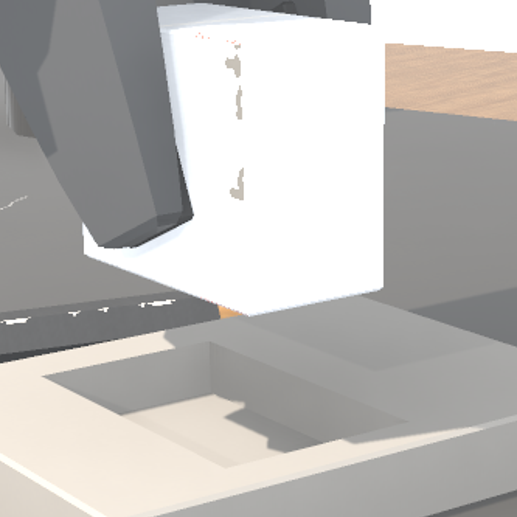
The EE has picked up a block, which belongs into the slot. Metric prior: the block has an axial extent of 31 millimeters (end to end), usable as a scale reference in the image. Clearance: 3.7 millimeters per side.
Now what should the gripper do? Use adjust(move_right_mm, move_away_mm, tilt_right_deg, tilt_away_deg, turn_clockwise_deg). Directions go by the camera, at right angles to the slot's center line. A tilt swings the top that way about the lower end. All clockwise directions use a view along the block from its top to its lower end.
adjust(-1.9, 2.4, 0, 0, 0)
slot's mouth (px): x=216, y=397
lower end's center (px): x=227, y=273
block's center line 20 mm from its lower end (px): x=222, y=111
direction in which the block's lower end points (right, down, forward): [0.02, 0.94, 0.34]
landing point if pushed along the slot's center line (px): x=231, y=403
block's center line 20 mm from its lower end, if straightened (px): x=222, y=111
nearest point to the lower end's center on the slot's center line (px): x=211, y=268
